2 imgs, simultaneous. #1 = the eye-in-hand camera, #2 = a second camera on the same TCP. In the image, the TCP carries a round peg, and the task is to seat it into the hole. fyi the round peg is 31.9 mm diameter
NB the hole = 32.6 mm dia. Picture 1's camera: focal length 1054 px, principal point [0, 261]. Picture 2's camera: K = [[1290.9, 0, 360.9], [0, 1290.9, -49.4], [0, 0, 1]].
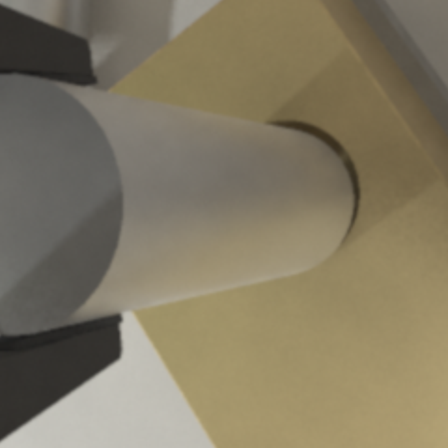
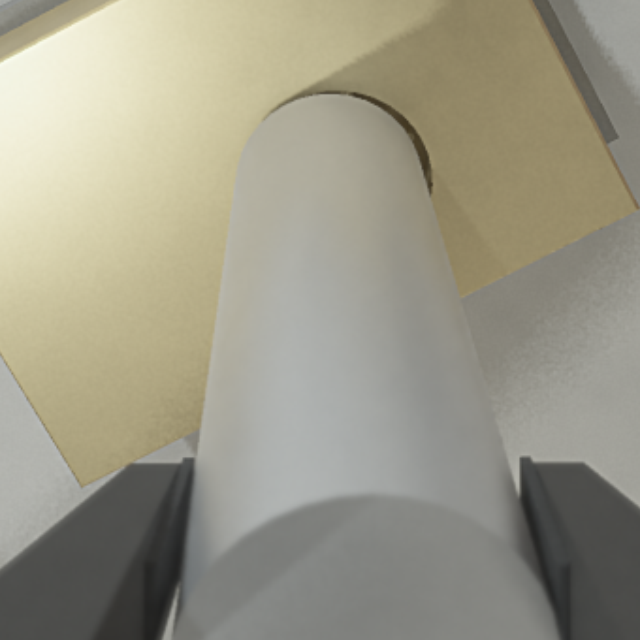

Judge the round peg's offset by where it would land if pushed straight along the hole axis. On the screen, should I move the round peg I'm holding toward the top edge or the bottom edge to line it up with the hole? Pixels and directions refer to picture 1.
top
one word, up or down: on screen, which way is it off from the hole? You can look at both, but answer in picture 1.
down
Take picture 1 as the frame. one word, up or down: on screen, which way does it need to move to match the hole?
up
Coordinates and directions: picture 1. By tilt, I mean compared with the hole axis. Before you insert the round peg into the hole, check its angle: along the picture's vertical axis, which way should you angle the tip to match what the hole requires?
Up
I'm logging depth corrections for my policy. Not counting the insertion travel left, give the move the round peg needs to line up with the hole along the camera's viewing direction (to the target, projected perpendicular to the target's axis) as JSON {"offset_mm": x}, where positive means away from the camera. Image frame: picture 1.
{"offset_mm": -0.6}
